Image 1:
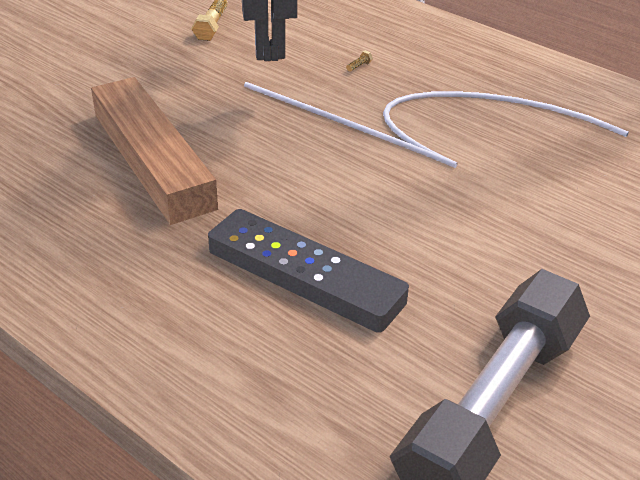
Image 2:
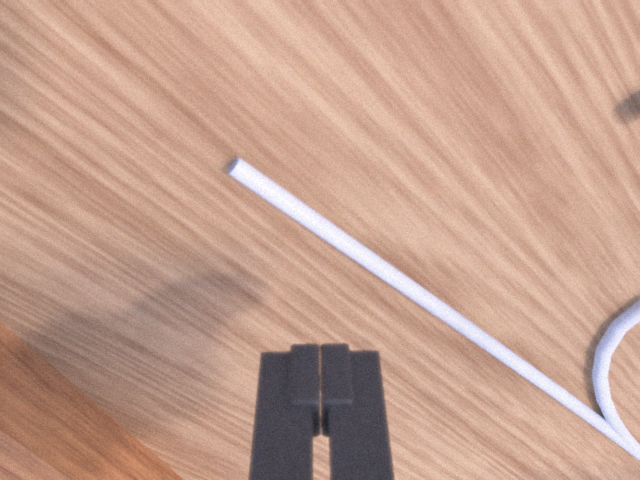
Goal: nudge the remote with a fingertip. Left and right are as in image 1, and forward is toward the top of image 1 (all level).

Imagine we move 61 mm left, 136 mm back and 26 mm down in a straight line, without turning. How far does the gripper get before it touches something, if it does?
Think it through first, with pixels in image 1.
Path of the gripper's tip: [270, 57] to [194, 160]
Height above the table: 48 mm to 22 mm
After 133 mm, a finger hits the bar at [188, 144].
Answer: About 133 mm
